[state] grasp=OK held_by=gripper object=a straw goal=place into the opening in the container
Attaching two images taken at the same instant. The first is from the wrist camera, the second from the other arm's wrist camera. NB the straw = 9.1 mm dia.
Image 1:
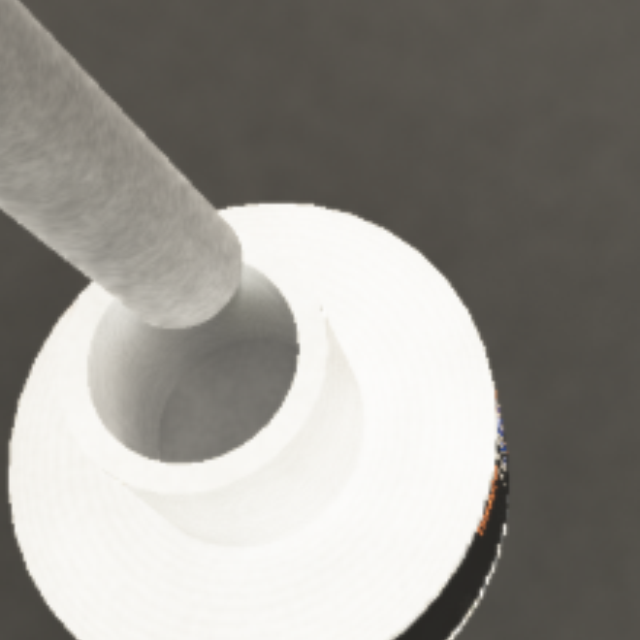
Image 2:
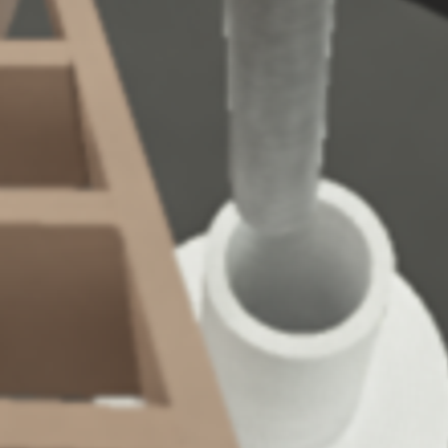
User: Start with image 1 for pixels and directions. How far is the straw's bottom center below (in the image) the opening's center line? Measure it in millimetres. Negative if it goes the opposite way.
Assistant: -4.6

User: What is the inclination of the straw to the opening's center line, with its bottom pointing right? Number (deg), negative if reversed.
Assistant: 6

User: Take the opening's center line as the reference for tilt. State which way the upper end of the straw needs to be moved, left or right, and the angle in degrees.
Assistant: Right, 6 degrees

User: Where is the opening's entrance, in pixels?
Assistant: (193, 356)

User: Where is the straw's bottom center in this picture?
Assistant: (182, 268)

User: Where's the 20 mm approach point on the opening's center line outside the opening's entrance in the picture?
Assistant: (144, 294)

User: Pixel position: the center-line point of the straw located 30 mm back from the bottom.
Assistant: (49, 146)

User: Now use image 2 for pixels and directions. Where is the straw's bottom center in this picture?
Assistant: (274, 192)

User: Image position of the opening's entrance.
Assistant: (299, 262)

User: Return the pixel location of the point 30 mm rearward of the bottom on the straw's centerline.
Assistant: (278, 51)

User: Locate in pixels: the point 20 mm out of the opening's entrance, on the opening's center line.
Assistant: (316, 169)

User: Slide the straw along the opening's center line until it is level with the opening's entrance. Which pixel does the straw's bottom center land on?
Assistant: (268, 234)

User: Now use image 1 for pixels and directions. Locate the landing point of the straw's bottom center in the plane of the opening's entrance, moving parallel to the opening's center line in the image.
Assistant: (203, 298)
